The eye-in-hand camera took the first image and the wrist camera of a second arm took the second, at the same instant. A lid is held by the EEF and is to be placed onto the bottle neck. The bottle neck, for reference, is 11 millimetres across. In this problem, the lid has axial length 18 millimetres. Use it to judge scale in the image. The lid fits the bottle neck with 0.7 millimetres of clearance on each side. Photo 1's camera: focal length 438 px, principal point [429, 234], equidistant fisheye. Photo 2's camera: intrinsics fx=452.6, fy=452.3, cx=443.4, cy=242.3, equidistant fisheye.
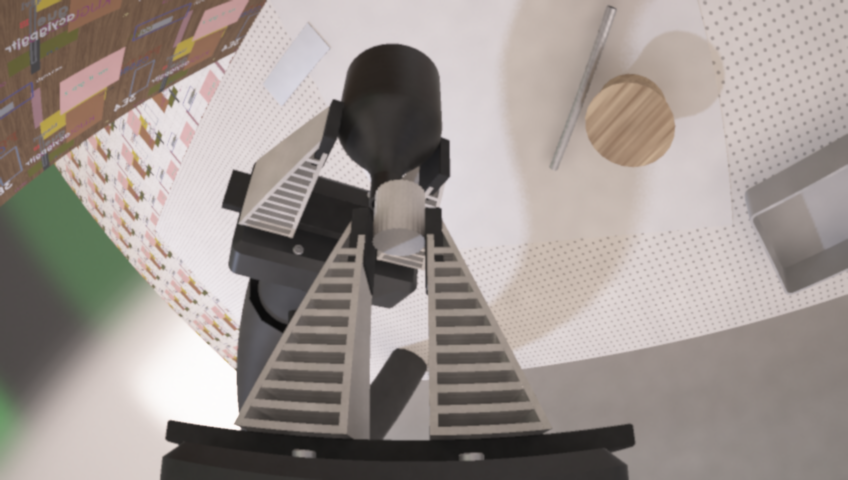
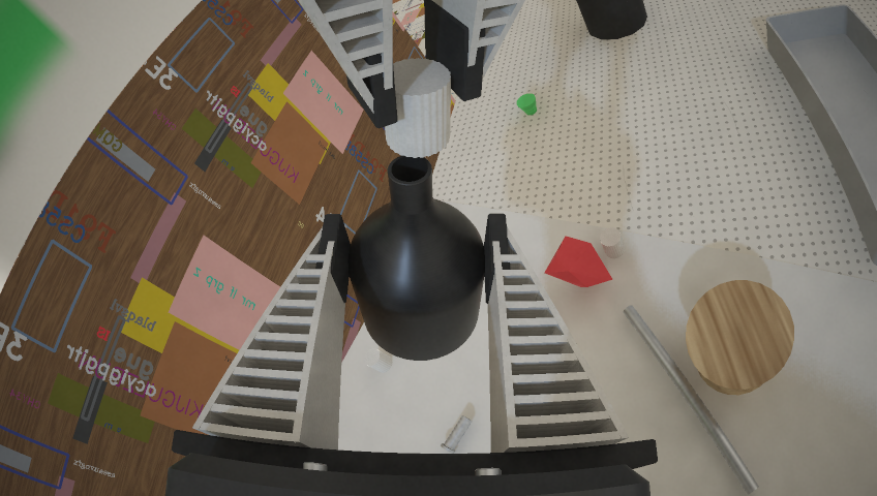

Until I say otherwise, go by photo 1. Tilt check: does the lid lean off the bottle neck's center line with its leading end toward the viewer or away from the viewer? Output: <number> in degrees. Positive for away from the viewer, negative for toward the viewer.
0

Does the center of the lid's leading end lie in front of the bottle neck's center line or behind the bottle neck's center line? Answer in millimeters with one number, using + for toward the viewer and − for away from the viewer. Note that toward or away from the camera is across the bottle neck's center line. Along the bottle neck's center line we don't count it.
8.4

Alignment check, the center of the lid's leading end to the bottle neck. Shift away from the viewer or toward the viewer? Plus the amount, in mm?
away, 8.4 mm

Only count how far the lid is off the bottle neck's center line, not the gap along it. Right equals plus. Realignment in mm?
-5.3 mm

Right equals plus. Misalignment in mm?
5.3 mm

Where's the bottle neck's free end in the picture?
[384, 205]

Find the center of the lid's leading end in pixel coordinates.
[400, 195]

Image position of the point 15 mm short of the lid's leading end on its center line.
[399, 233]

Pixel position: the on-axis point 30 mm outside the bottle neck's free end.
[380, 282]

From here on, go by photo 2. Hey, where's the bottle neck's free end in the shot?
[409, 168]

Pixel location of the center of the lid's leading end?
[417, 136]

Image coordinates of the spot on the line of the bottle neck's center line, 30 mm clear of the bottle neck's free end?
[402, 62]

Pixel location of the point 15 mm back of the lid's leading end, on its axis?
[415, 87]

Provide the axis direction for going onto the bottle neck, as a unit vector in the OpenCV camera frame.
[0.00, 0.59, 0.80]

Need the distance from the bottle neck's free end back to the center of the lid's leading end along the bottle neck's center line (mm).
2.1 mm

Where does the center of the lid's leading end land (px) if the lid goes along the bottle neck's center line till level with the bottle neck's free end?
[418, 142]

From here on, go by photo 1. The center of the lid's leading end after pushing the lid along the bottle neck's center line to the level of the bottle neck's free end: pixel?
[400, 190]
